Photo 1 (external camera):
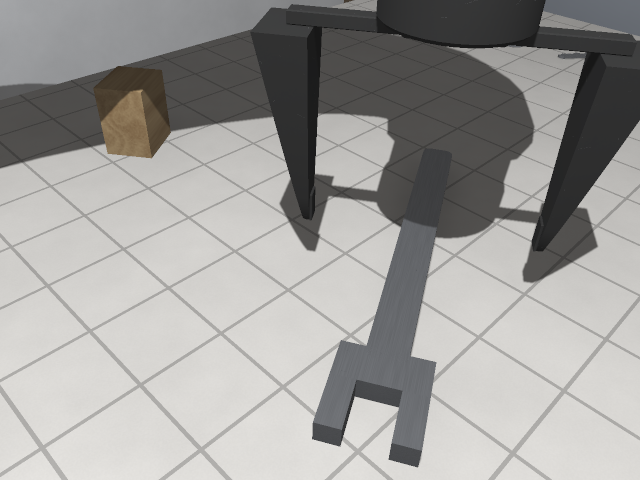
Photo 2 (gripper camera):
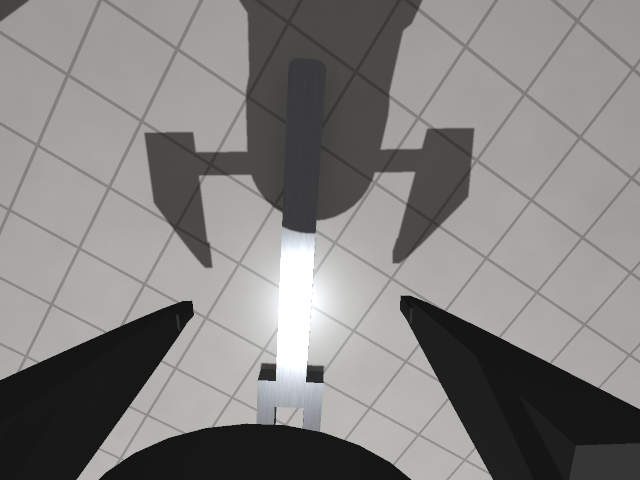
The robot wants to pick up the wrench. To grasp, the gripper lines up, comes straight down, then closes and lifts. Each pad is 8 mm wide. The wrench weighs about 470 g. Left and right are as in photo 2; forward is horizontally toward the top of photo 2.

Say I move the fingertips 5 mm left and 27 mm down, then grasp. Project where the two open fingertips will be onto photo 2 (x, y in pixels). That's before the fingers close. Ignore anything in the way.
(203, 289) and (378, 284)

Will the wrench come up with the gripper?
Yes.

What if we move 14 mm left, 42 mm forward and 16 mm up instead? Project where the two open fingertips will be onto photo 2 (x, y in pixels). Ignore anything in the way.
(137, 234) and (385, 229)
